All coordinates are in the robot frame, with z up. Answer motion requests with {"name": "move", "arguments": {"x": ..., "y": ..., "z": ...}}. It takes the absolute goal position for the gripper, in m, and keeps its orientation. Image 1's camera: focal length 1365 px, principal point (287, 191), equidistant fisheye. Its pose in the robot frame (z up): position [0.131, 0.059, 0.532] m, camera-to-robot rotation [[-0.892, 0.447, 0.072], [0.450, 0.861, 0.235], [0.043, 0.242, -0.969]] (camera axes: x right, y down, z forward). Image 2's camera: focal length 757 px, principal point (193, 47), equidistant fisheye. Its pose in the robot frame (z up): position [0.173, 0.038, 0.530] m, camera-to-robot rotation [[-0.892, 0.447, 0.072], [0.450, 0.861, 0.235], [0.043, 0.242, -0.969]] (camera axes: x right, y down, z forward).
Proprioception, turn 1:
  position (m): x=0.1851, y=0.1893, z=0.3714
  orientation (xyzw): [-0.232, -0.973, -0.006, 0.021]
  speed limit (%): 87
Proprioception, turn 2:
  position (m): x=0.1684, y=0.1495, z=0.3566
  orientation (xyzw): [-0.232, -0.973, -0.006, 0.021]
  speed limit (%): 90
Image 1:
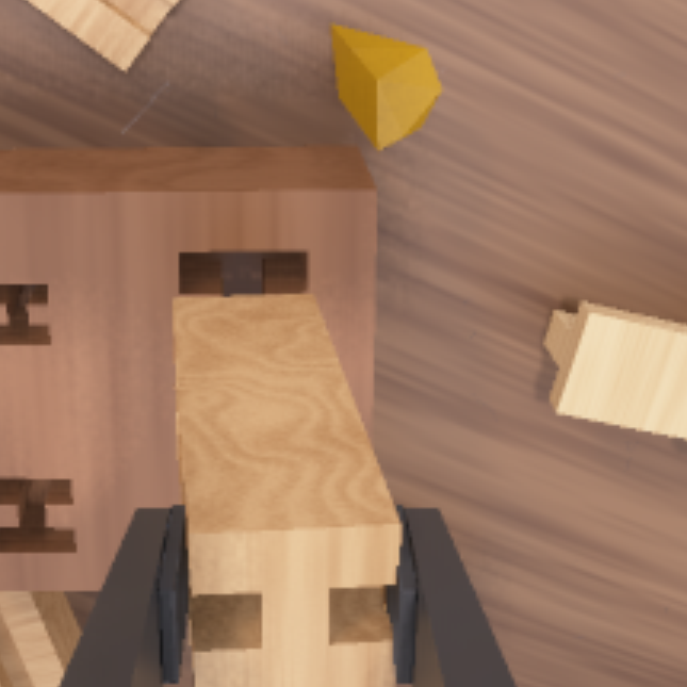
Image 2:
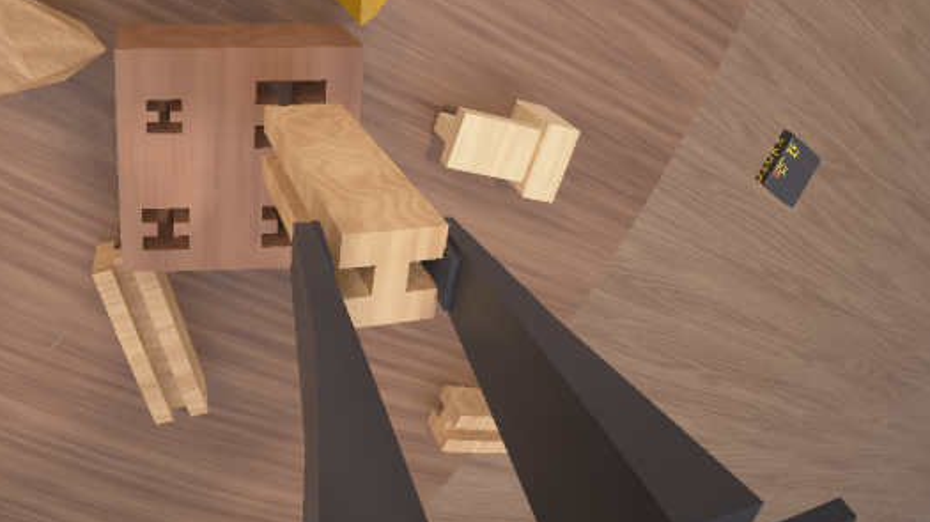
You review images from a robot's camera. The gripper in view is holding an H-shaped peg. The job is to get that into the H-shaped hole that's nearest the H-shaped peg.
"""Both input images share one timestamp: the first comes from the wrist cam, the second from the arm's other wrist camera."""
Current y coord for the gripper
0.1495
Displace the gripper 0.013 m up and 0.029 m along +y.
{"name": "move", "arguments": {"x": 0.1684, "y": 0.1785, "z": 0.3696}}
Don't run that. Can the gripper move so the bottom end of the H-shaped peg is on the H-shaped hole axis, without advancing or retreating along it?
{"name": "move", "arguments": {"x": 0.1676, "y": 0.1489, "z": 0.3566}}
